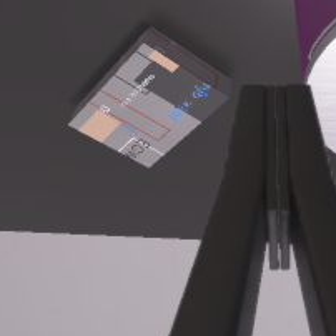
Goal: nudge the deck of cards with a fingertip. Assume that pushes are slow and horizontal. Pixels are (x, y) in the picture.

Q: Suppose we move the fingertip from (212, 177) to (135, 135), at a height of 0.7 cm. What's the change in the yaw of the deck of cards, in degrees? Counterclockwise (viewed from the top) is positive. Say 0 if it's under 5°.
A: -26
